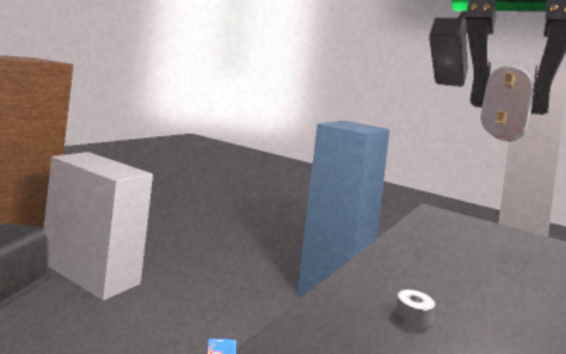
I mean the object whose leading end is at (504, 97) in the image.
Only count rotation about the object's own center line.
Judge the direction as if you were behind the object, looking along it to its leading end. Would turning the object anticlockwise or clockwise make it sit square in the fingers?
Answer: Clockwise
